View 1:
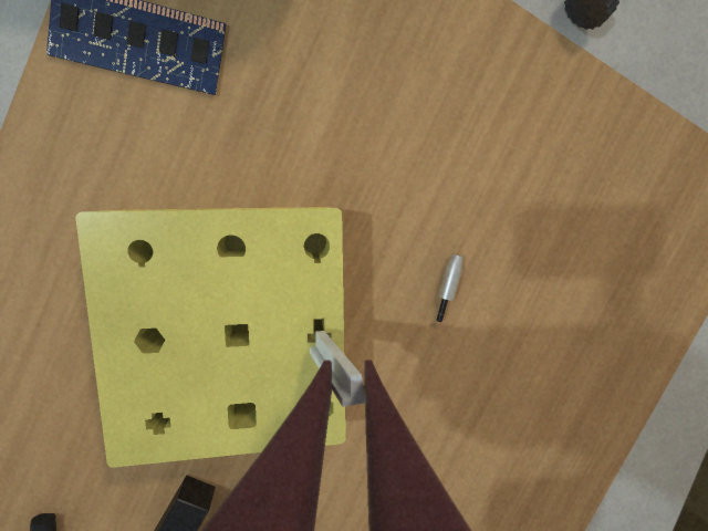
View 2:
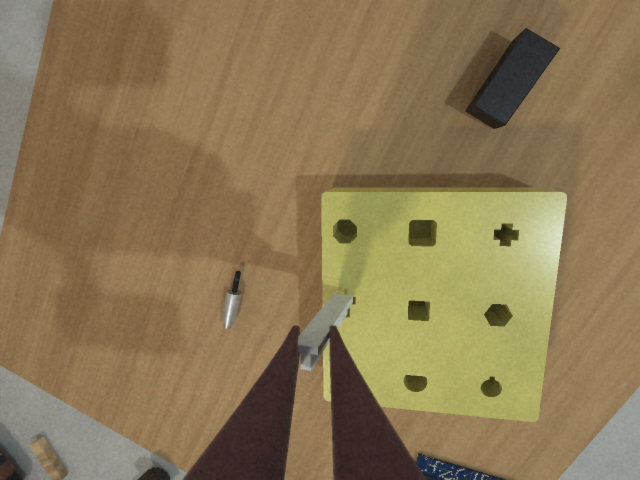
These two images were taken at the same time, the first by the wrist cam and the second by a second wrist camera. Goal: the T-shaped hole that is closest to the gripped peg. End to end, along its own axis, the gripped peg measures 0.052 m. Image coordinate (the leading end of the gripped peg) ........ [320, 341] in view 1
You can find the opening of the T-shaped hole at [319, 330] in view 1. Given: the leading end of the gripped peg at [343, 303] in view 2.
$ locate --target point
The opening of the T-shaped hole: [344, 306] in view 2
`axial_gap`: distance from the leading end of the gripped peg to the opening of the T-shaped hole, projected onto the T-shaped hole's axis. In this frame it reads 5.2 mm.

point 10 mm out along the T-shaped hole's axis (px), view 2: [342, 314]
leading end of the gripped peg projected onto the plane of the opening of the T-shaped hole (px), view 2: [344, 300]
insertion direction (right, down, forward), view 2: [0.17, -0.21, 0.96]
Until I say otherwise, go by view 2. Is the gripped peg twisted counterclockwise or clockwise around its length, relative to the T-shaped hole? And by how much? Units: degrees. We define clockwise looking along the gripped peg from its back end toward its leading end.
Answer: 0 deg
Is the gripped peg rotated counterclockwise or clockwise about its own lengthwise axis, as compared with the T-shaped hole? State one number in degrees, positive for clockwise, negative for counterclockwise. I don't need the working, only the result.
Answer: 0
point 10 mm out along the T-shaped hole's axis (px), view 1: [320, 337]
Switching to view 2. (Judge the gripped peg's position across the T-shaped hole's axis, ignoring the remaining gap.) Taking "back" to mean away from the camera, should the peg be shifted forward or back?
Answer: back
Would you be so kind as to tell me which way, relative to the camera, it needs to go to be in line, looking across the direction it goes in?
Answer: Away from the camera
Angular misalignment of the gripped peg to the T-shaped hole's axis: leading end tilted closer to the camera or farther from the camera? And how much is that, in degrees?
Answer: 4 deg closer
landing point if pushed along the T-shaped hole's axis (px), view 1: [319, 337]
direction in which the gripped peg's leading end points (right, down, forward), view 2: [0.33, -0.22, 0.92]
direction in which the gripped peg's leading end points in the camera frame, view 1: [-0.31, -0.13, 0.94]
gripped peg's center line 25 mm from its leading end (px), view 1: [334, 361]
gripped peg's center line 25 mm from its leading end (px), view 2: [328, 325]
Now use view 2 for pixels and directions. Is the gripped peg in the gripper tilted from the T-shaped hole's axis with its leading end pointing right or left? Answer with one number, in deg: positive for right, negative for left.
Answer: 9
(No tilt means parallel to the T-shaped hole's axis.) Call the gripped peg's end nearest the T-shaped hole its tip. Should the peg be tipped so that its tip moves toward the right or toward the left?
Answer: Its tip should move toward the left.
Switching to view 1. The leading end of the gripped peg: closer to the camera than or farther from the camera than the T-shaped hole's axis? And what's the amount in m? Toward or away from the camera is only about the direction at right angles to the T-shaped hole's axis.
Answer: 0.004 m farther
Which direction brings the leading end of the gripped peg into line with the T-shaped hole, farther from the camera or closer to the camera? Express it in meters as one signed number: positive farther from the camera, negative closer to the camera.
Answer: -0.004
